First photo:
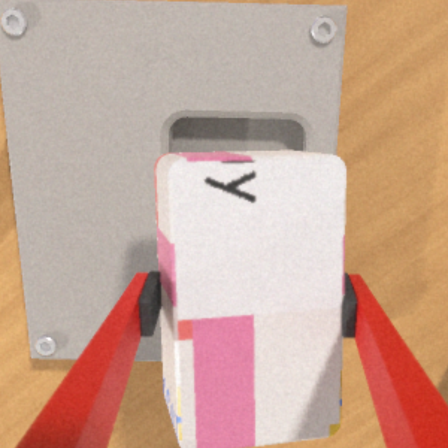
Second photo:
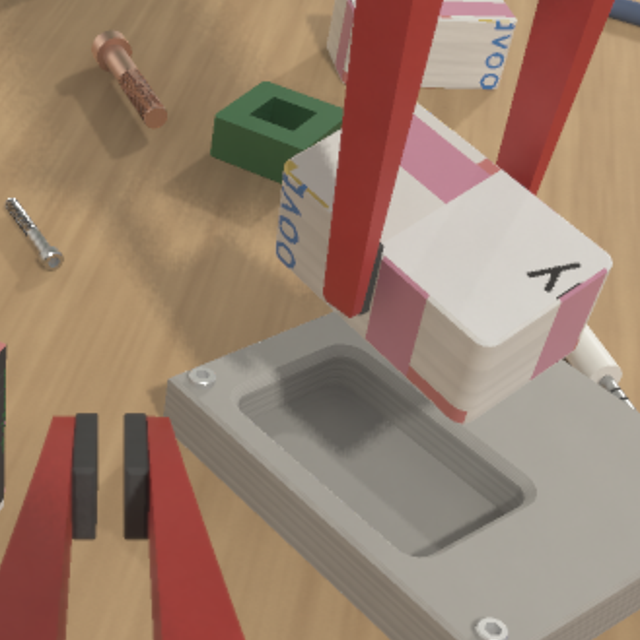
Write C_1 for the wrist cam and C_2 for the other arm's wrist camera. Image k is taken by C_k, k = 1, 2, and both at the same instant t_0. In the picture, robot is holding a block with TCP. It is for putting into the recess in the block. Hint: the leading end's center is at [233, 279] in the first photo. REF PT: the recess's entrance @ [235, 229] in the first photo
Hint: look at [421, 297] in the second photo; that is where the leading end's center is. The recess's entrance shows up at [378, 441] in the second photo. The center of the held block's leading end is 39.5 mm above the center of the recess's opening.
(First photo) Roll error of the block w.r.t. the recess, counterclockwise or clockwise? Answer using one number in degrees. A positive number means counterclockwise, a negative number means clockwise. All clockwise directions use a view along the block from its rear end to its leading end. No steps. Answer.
1
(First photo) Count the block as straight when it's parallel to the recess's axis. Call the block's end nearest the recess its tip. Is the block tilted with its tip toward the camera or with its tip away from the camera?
It's tilted 10° with its tip away from the camera.
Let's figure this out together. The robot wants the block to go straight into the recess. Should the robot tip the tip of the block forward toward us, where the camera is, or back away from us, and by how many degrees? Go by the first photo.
Forward toward us, 10 degrees.
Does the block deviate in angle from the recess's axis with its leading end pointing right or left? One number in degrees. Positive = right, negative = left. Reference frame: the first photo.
-13
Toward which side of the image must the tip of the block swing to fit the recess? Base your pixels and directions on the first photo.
Right
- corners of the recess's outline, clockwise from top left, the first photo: [167, 117], [308, 120], [296, 327], [171, 324]
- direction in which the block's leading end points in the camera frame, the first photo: [-0.23, -0.22, 0.95]
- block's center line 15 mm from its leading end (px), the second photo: [433, 247]
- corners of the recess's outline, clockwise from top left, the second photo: [230, 394], [347, 344], [537, 491], [416, 557]
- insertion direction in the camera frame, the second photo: [-0.06, 0.75, 0.66]
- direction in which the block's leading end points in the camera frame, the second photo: [0.04, 0.54, 0.84]
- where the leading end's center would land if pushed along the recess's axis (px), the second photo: [381, 444]
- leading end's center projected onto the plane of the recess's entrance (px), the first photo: [236, 225]
